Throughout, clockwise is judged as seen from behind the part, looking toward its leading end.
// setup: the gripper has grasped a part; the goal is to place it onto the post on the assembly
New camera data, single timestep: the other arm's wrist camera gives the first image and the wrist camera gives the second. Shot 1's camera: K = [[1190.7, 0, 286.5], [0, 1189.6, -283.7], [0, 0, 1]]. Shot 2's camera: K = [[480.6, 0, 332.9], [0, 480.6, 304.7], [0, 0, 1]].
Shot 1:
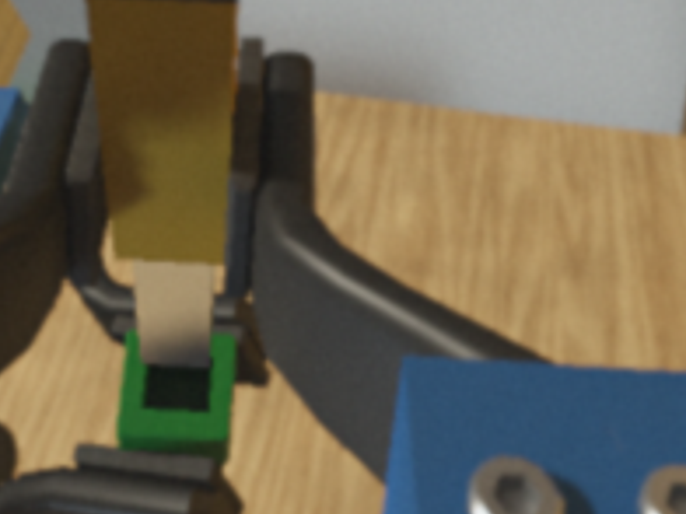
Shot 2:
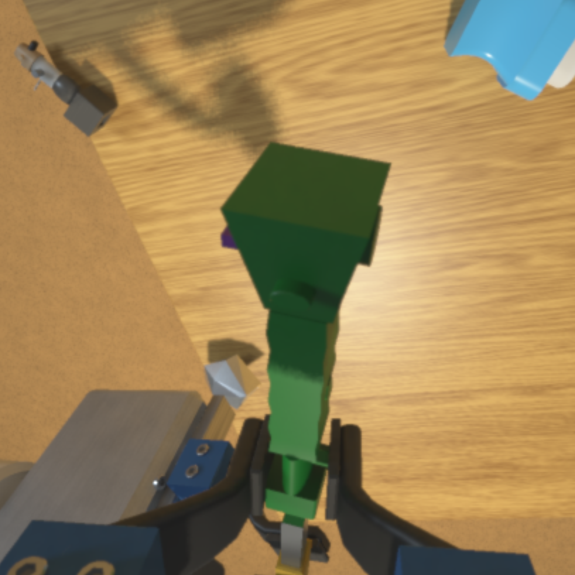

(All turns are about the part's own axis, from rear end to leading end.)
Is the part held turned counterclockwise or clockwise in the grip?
clockwise

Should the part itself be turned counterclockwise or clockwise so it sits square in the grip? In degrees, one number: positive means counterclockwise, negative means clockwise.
10
